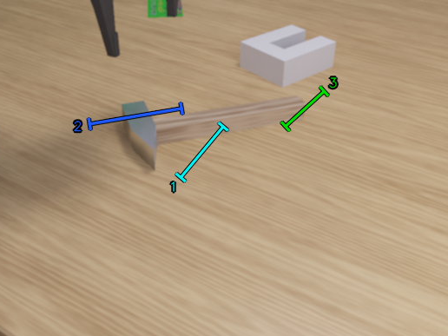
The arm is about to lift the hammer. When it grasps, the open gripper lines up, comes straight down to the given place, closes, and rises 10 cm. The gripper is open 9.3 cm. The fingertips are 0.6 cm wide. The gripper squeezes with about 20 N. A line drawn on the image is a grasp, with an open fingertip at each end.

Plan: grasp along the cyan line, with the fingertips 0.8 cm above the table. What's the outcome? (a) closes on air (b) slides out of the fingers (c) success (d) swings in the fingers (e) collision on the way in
e
